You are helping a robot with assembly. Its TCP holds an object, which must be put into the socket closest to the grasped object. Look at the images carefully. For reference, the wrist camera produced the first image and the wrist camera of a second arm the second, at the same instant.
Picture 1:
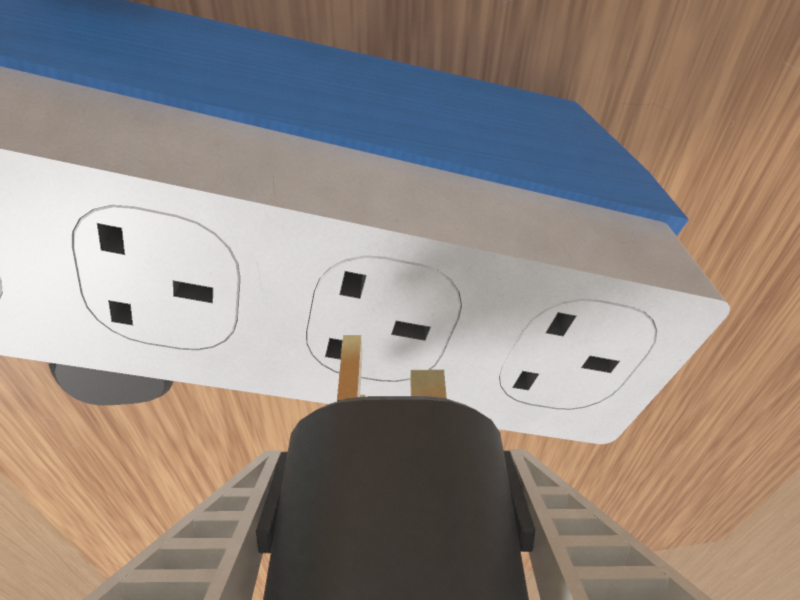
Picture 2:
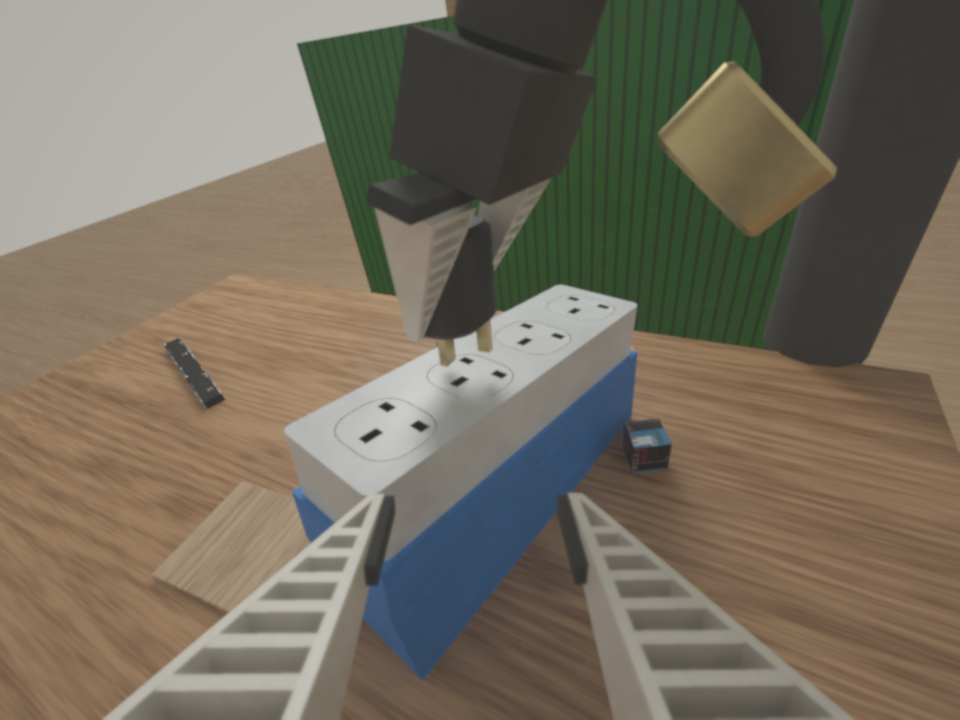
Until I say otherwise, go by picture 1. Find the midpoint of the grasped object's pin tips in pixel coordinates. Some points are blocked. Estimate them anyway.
[395, 373]
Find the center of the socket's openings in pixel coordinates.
[381, 325]
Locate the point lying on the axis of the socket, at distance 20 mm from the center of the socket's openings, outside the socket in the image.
[380, 387]
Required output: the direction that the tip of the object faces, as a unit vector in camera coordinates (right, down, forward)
[-0.01, -0.69, 0.72]
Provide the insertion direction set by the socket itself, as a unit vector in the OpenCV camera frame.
[-0.01, -0.65, 0.76]
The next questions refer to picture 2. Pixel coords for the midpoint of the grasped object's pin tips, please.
[456, 356]
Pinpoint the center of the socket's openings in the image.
[469, 374]
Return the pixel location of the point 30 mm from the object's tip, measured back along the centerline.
[449, 297]
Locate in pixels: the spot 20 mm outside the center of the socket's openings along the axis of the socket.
[468, 339]
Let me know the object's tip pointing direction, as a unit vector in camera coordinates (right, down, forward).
[0.08, 0.88, 0.47]
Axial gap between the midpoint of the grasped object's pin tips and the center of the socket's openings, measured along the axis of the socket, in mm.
11.4 mm
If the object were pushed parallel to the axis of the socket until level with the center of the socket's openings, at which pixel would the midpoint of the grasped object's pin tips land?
[457, 376]
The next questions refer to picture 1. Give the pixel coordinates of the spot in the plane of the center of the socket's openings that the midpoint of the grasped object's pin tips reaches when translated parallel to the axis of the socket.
[395, 339]
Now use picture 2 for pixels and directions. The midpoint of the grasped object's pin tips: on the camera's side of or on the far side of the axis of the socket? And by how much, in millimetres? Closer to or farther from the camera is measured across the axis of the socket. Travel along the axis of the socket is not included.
Camera's side, 0.3 mm
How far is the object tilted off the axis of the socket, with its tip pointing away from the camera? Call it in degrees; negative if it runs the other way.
-2
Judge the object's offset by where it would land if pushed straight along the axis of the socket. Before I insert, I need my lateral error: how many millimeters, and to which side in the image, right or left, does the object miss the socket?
6.0 mm, left
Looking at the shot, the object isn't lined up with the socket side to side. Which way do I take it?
Right
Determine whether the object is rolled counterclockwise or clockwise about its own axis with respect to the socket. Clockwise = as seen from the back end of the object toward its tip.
Counterclockwise
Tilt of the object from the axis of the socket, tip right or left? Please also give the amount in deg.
Right, 3 degrees
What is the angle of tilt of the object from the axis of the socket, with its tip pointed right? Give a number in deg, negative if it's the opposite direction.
3
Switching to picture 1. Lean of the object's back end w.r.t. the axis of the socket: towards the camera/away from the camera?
Away
